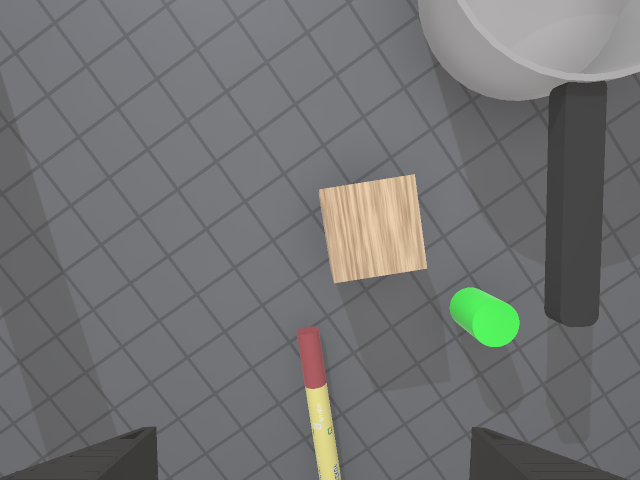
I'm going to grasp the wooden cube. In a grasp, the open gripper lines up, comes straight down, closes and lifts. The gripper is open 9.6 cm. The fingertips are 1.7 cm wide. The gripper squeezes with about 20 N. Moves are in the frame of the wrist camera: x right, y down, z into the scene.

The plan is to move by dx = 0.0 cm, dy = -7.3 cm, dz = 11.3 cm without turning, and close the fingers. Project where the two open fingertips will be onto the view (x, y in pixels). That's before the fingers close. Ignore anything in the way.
[239, 227] and [393, 228]

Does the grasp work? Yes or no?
No

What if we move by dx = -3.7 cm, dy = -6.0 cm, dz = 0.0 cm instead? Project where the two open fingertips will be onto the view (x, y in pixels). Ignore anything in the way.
[34, 256] and [348, 258]

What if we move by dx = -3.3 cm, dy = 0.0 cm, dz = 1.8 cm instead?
[87, 423] and [357, 423]

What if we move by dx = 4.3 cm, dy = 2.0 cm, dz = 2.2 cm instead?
[302, 471] and [562, 471]

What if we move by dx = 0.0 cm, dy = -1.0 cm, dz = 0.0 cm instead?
[157, 421] and [470, 422]
